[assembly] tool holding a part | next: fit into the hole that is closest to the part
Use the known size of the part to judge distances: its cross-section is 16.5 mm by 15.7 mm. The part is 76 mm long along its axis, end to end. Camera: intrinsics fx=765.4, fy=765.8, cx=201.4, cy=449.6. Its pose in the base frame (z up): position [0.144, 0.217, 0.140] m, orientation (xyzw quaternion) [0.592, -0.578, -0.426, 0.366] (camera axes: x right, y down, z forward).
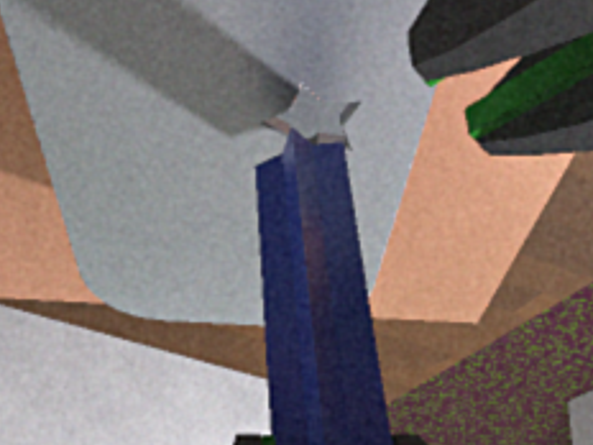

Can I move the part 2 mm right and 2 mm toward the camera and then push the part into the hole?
Not yet. Tilt the part's back end 5.6° left and 10.5° away from the camera, pivoting on its tip. Then make that move, and slide it straight in.
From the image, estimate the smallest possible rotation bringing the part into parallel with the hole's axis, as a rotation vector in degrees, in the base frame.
[-5, -11, 0]
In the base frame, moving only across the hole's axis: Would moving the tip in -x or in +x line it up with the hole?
+x
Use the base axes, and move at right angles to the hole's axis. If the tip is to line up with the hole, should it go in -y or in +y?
-y
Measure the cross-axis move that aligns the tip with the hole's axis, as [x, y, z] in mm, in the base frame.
[2.3, -1.6, 0.0]
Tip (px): [301, 165]
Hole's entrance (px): [312, 125]
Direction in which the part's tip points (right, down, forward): [0.00, -0.84, 0.54]
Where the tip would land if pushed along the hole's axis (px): [302, 133]
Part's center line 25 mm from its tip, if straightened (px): [296, 279]
